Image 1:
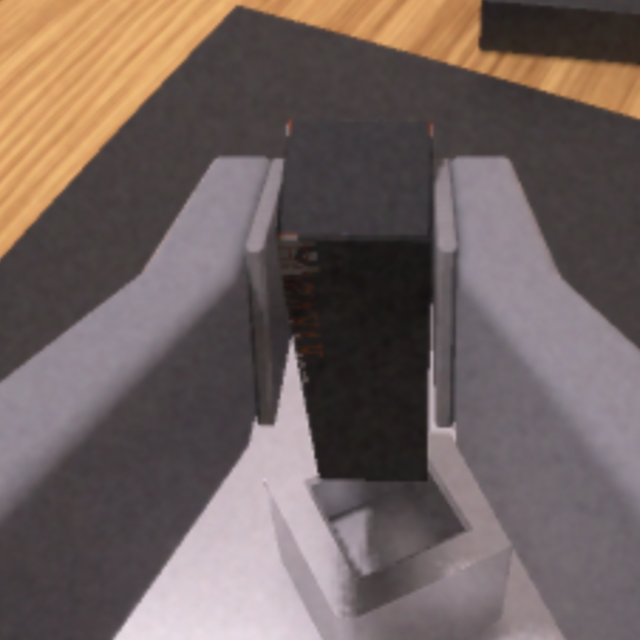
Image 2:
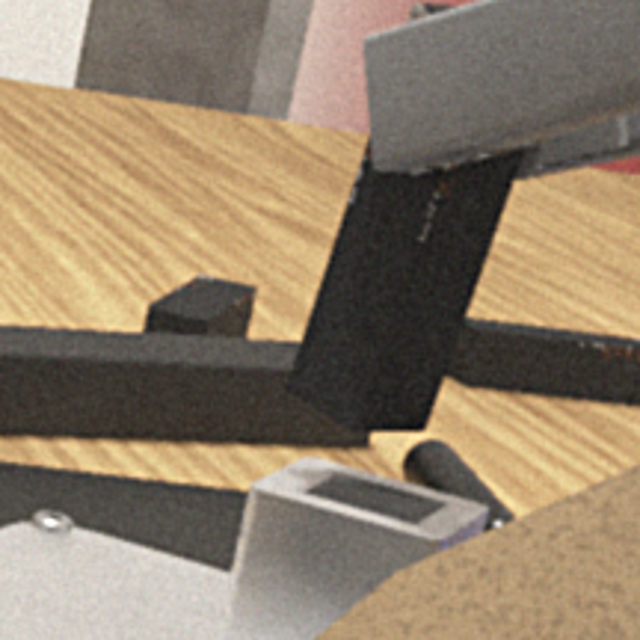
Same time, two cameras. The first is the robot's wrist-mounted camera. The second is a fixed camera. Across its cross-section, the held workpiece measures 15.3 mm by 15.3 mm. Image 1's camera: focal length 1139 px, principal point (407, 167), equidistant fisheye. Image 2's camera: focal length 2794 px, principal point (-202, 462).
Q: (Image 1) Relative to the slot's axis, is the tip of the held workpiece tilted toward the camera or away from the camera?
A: away

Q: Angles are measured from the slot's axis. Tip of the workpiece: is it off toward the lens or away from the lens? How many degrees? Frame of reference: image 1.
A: Away from the lens, 8°

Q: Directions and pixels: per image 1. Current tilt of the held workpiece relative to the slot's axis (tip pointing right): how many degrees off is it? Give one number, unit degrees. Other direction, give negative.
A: 1

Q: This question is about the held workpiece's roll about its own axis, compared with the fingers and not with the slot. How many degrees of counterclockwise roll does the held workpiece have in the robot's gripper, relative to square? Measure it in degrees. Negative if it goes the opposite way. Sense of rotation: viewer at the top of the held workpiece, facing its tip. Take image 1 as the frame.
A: -1

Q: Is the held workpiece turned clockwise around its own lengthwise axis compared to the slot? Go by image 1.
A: yes

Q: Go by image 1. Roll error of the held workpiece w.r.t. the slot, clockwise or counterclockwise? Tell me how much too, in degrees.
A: clockwise, 28°

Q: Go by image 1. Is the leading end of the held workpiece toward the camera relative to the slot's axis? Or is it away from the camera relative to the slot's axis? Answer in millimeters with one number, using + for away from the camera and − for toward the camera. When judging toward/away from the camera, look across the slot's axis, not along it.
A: 6

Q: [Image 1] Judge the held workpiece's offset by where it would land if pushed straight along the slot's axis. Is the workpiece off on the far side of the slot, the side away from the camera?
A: Yes
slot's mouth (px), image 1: (386, 505)
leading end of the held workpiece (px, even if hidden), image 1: (374, 433)
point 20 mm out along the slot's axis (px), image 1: (384, 434)
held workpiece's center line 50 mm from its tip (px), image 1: (361, 236)
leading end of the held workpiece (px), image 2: (354, 411)
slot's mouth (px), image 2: (371, 496)
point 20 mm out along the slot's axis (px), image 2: (401, 367)
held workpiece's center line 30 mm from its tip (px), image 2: (419, 224)
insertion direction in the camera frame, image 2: [-0.17, 0.95, 0.26]
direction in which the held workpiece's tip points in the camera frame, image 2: [-0.24, 0.90, 0.36]
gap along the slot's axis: 12 mm
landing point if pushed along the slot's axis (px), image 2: (337, 485)
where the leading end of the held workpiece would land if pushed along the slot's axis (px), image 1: (376, 474)

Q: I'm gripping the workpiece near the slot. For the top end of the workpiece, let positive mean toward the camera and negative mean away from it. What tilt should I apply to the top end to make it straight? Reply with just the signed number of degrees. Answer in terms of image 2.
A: -5

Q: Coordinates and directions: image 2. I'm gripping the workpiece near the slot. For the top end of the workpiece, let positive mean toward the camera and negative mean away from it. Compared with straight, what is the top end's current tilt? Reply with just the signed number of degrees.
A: 5

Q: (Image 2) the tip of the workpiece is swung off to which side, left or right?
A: left

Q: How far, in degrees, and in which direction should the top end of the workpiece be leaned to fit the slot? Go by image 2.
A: 6° to the left
